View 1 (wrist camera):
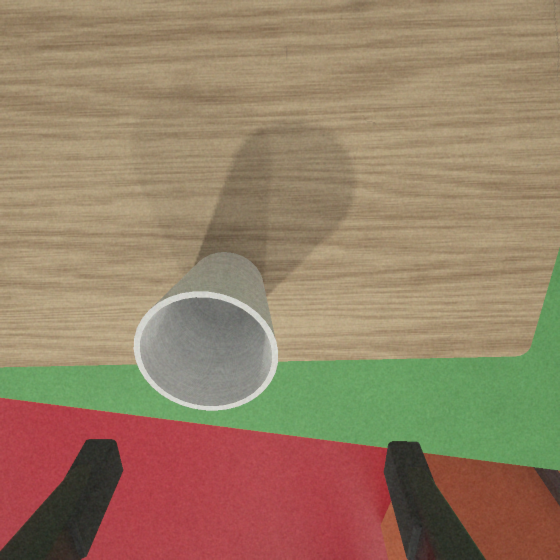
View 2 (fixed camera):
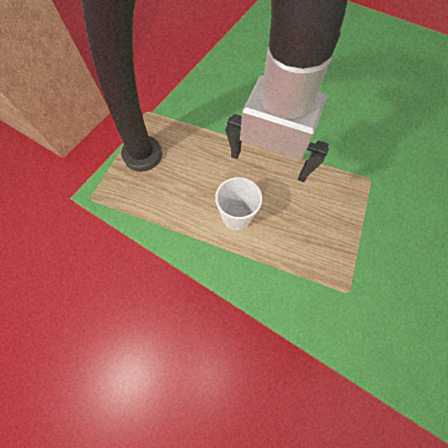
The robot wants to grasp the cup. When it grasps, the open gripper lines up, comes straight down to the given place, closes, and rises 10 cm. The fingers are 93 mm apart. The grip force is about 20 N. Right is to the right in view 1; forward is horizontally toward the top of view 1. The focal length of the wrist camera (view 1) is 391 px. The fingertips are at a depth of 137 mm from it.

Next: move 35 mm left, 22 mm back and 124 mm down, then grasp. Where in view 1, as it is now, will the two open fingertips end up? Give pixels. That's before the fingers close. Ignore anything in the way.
(144, 323) and (284, 324)

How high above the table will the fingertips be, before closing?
55 mm

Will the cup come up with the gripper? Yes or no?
Yes
